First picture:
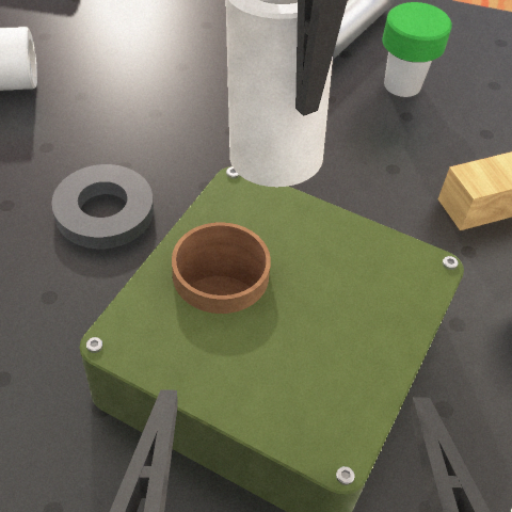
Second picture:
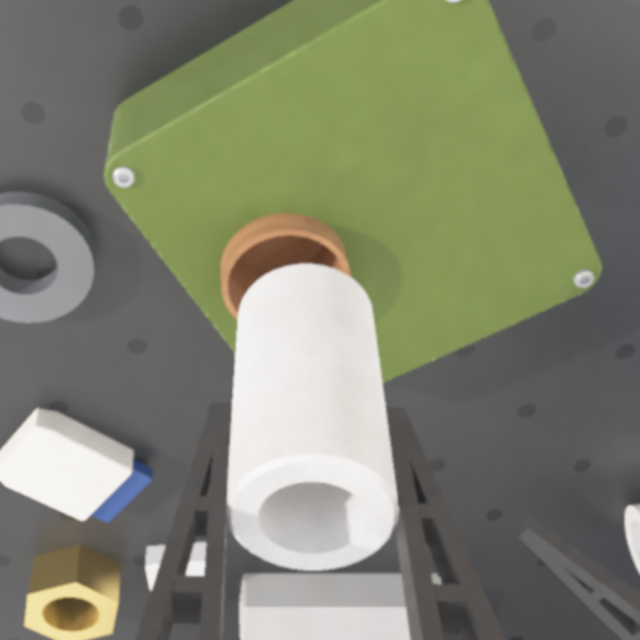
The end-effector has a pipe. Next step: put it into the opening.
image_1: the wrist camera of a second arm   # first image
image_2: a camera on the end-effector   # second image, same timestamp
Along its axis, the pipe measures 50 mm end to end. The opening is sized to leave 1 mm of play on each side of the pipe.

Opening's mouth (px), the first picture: (221, 259)
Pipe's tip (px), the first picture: (276, 156)
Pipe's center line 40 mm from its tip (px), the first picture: (280, 27)
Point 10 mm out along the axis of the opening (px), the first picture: (221, 238)
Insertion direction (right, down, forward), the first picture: [-0.03, 0.60, 0.80]
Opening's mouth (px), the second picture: (286, 285)
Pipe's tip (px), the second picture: (305, 319)
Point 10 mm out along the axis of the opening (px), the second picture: (290, 309)
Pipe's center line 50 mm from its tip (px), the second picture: (311, 516)
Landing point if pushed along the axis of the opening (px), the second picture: (288, 224)
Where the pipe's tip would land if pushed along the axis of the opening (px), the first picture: (267, 239)
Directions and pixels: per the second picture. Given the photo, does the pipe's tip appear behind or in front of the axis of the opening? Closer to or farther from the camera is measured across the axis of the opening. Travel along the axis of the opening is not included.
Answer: In front
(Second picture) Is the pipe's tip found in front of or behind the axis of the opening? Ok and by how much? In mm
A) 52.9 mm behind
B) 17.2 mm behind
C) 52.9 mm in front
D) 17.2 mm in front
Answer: D
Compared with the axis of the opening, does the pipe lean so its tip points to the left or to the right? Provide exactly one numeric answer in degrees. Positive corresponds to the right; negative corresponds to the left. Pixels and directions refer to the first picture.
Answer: 3
